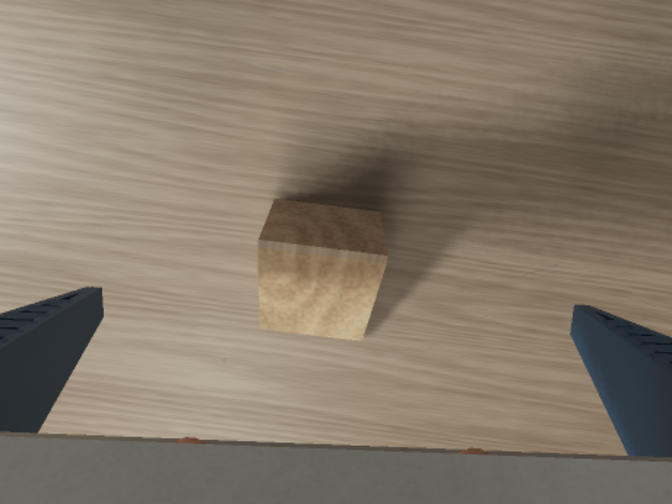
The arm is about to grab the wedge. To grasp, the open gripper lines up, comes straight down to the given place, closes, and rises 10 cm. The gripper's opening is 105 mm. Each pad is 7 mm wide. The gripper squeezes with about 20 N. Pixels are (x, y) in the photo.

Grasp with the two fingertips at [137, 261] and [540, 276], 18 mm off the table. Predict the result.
It's held firmly, and lifts cleanly.
